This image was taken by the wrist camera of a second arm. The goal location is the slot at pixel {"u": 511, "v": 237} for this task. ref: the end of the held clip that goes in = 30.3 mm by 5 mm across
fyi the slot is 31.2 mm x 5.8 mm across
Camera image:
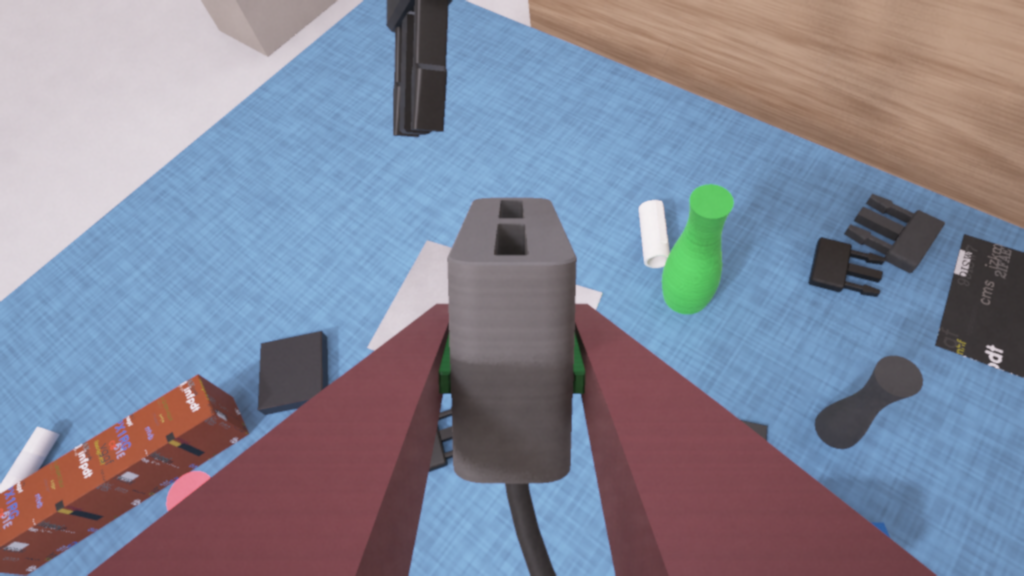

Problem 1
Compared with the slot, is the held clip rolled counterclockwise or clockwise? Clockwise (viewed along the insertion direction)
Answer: Counterclockwise
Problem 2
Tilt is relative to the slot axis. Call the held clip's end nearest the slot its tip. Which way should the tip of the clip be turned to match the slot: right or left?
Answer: Right
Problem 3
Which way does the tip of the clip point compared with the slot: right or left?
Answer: Left
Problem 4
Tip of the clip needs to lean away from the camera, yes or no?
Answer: Yes
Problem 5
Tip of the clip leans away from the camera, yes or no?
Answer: No
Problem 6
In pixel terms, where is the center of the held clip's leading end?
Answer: (415, 133)
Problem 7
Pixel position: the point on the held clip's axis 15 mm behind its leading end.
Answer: (418, 45)
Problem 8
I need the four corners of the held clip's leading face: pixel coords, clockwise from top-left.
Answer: (392, 135), (413, 128), (444, 131), (417, 137)
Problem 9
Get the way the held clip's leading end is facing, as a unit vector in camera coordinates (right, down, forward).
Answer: [-0.06, 0.98, 0.18]
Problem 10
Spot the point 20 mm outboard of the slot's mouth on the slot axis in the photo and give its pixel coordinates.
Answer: (511, 128)
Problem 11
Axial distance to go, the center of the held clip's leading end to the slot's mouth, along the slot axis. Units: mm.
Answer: 19.1 mm
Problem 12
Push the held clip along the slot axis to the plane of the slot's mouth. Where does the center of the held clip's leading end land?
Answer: (419, 238)
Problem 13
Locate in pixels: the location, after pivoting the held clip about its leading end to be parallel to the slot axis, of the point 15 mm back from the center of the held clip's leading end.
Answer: (411, 44)
